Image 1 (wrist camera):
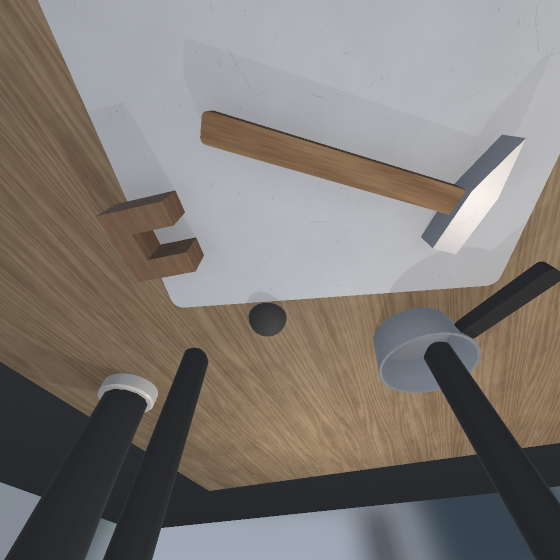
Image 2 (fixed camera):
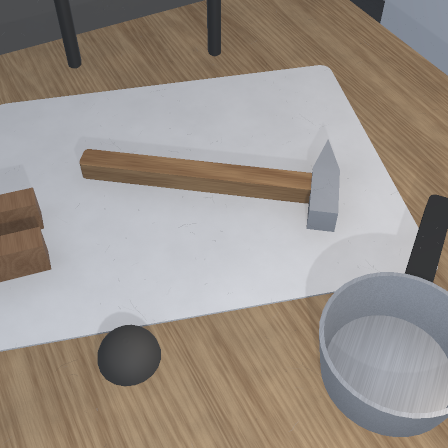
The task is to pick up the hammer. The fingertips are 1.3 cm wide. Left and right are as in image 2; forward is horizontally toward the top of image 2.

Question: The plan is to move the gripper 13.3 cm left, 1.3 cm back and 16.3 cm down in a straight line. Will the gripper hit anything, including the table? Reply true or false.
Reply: true
